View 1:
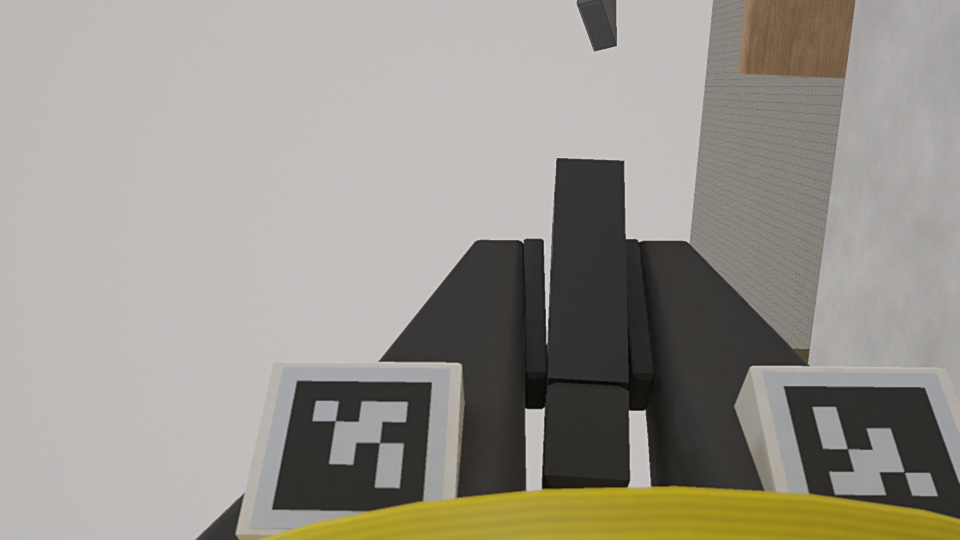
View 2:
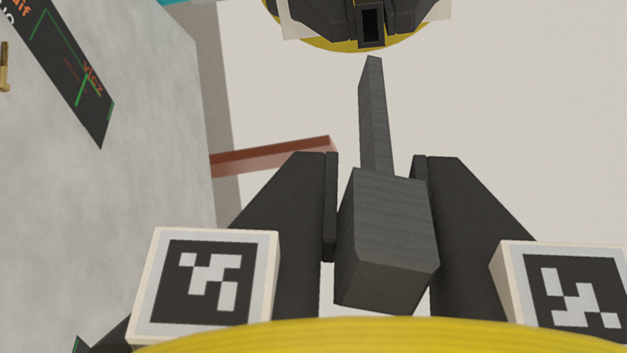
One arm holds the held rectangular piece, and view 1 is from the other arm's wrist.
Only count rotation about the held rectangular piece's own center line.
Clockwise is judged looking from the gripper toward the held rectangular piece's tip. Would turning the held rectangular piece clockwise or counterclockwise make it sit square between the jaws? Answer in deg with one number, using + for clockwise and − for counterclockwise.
-11.9
